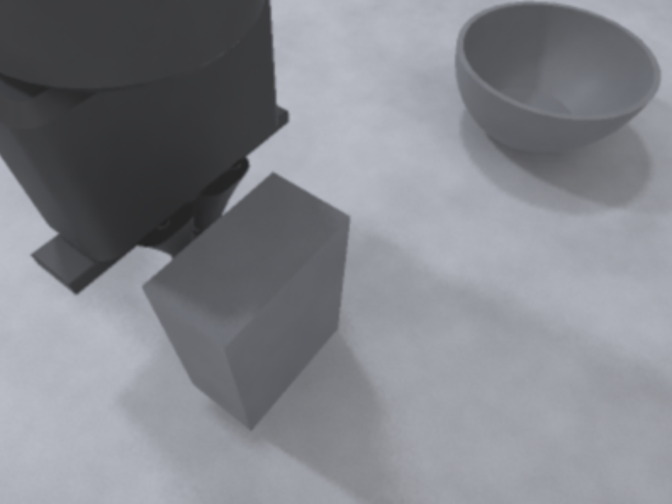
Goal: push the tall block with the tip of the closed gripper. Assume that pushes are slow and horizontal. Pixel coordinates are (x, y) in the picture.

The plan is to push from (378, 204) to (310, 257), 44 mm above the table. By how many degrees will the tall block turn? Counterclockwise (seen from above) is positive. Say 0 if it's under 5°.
0
